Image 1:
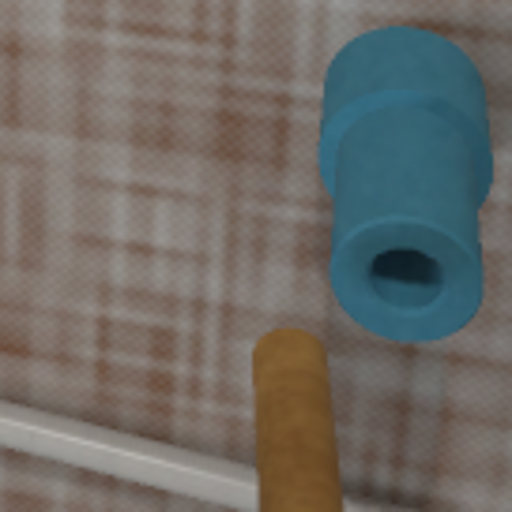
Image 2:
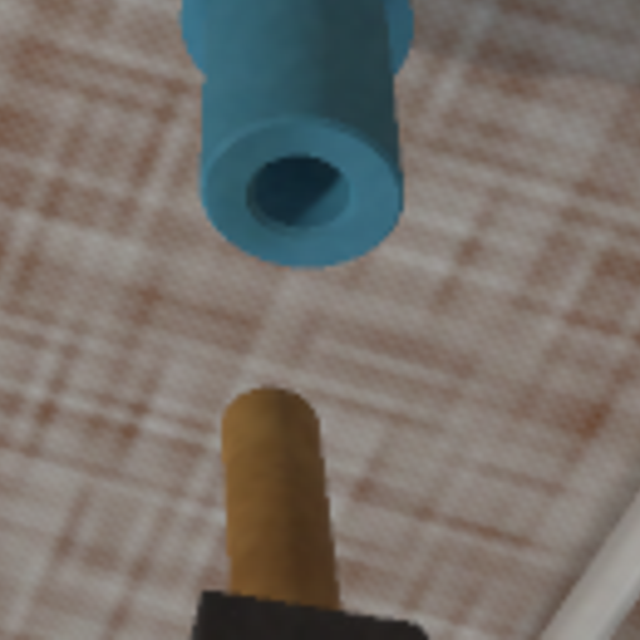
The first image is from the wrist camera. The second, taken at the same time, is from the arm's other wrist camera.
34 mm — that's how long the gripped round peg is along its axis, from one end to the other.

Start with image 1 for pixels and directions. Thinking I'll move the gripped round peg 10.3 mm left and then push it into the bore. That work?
Not yet. That move goes the wrong way. Swing the gripped round peg's rear end 8° left, pivoting on its tip. Shift the gripped round peg 10.3 mm right. Then slide it straight in.
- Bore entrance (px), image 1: (406, 282)
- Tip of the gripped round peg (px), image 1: (289, 357)
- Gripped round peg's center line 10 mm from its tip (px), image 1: (297, 456)
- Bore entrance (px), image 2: (301, 197)
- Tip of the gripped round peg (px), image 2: (270, 426)
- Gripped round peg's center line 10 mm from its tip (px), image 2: (281, 556)
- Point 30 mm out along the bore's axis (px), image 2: (314, 620)
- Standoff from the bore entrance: 10.5 mm
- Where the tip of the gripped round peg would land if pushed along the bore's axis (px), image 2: (269, 298)
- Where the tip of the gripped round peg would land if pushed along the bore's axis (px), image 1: (297, 273)
